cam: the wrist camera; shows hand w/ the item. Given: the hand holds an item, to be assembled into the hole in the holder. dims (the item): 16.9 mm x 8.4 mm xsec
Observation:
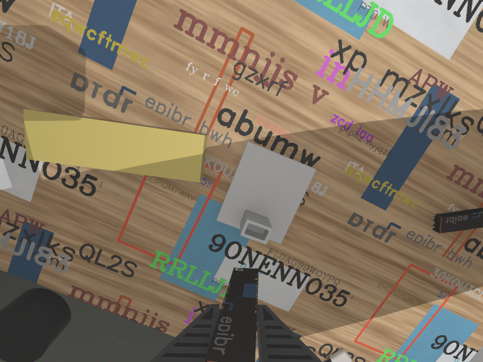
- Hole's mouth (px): (256, 232)
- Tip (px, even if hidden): (246, 273)
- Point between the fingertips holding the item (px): (238, 310)
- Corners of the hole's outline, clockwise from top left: (248, 223), (269, 231), (264, 241), (244, 233)
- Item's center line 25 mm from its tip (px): (242, 292)
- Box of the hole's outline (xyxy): [244, 223, 269, 241]
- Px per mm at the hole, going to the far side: 1.1
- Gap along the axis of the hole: 41 mm
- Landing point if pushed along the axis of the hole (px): (243, 245)
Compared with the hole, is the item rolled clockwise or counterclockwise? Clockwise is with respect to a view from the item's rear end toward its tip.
Counterclockwise
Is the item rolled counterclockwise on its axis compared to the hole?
Yes
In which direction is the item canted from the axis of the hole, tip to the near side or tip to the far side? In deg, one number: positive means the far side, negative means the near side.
+12
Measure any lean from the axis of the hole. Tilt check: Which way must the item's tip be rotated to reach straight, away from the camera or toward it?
The tip must be rotated 12° toward the camera.
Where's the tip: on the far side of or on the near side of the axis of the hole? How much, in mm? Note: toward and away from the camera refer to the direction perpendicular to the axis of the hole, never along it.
10 mm to the far side
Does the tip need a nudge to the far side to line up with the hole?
No
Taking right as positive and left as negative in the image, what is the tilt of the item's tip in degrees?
5°
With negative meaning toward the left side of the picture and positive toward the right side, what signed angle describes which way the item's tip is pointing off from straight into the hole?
+5°
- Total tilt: 13°
